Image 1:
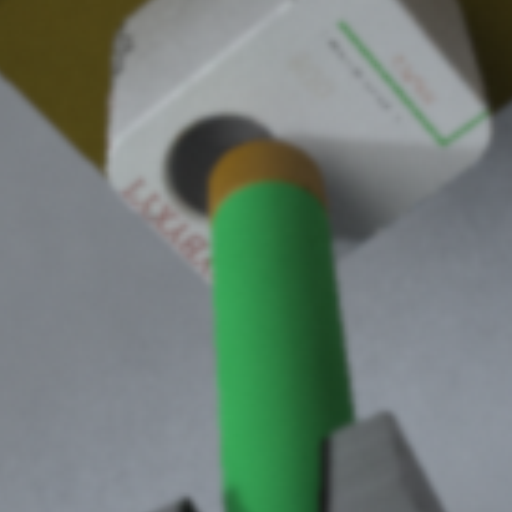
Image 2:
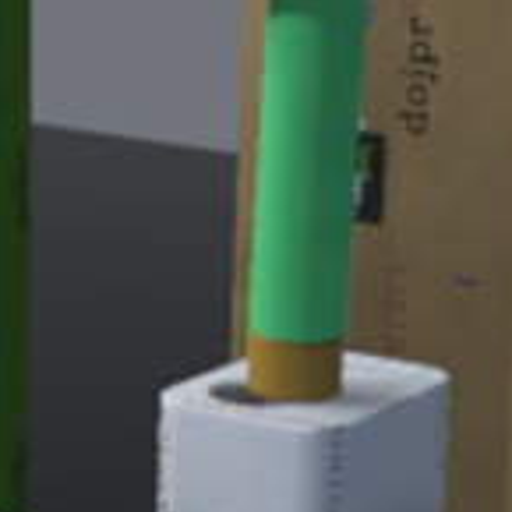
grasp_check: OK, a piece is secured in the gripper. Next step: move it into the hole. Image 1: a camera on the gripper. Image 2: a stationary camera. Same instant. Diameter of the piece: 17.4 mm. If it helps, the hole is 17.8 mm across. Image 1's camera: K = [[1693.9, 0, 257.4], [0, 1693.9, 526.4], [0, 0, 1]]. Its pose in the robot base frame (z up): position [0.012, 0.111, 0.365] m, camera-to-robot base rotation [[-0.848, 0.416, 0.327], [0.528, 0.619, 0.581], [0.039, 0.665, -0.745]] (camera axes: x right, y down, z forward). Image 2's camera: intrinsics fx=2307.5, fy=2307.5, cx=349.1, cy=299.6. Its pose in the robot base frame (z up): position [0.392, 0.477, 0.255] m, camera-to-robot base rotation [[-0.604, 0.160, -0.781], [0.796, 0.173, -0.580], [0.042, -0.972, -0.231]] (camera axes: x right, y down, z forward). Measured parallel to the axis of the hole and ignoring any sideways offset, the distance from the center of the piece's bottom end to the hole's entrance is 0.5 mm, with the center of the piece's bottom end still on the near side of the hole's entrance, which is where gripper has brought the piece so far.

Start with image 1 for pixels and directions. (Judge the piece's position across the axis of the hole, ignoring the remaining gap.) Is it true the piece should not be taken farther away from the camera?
Yes

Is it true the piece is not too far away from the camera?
No

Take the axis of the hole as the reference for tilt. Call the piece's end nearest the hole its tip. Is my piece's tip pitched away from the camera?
No.

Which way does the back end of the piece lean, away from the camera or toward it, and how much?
Away from the camera, 3 degrees.

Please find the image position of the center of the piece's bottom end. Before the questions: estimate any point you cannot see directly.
[266, 186]

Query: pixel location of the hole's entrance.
[228, 172]

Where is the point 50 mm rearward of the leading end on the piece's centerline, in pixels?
[285, 400]

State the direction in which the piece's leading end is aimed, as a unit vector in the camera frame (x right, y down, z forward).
[-0.05, -0.70, 0.72]

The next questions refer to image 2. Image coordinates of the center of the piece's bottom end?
[293, 391]

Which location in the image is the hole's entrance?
[260, 392]

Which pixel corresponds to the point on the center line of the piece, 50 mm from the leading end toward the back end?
[310, 122]

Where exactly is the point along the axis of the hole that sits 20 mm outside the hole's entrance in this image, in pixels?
[264, 285]

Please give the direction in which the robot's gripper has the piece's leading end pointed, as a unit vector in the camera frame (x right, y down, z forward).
[-0.07, 0.96, 0.27]

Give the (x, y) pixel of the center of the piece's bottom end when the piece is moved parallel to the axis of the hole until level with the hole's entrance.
[293, 394]

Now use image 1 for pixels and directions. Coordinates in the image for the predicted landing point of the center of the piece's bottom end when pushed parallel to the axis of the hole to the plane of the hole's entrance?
[265, 184]

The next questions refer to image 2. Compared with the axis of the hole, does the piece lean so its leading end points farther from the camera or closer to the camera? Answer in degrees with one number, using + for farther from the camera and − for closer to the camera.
2

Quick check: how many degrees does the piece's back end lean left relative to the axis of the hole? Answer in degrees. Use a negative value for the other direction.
-1

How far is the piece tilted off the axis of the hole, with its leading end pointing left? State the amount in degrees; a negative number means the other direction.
1
